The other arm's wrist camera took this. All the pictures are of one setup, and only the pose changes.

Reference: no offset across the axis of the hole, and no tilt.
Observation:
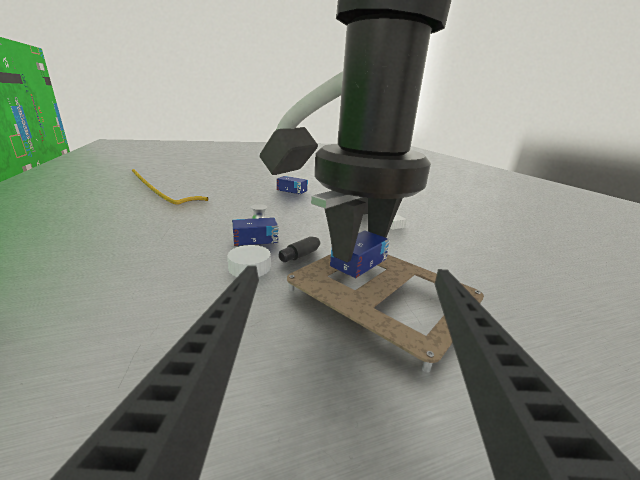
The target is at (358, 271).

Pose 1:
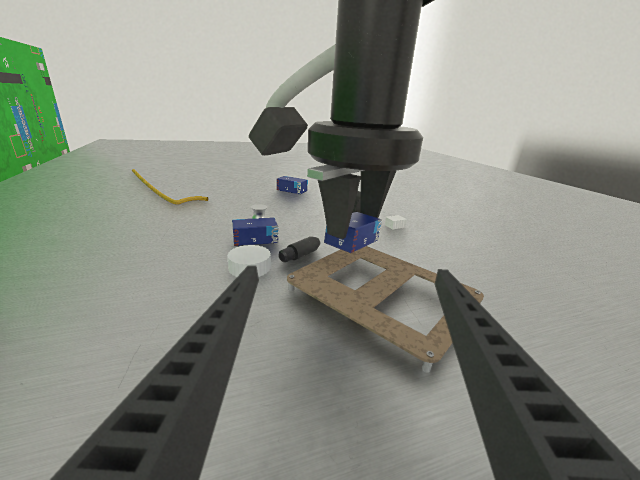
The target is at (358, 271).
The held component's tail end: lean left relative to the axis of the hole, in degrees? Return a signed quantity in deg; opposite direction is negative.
-3
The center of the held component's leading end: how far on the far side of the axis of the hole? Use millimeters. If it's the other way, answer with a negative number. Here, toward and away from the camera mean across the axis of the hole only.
+5.6

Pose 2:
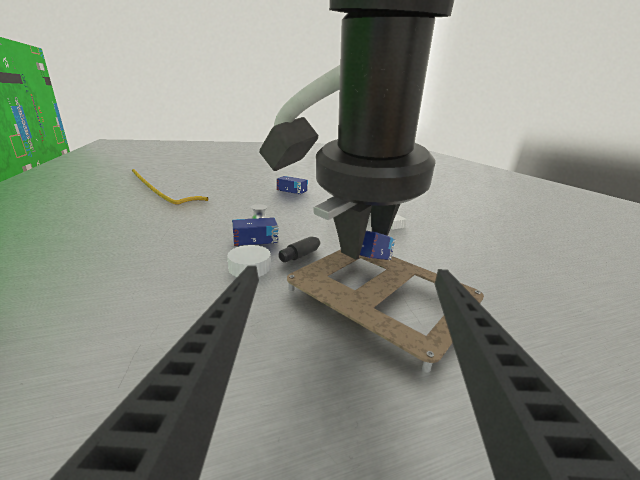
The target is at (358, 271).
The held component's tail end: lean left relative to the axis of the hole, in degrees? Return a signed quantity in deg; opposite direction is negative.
-4
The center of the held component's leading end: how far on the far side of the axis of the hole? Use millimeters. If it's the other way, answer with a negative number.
+5.4

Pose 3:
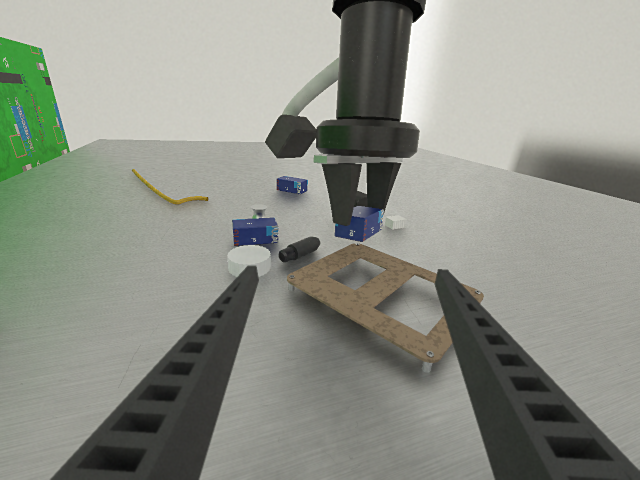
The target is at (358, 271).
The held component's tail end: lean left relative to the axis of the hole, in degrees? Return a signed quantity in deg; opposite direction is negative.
+2
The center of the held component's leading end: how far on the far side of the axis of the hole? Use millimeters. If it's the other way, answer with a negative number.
+24.7

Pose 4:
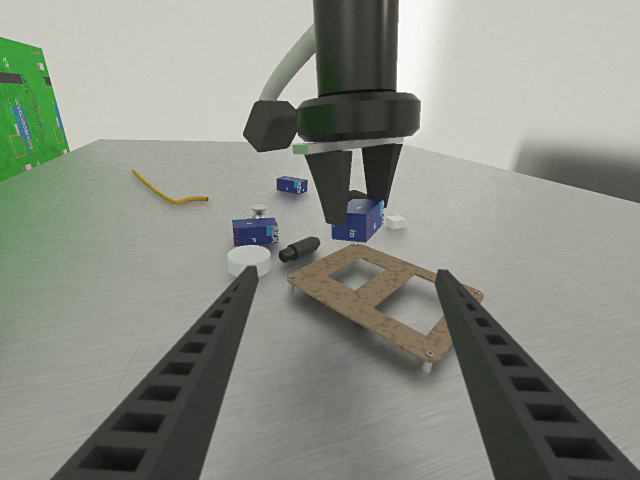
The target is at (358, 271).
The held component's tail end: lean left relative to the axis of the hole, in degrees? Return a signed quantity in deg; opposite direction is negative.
+7
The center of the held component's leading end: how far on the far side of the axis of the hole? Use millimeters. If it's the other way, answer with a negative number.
-12.2
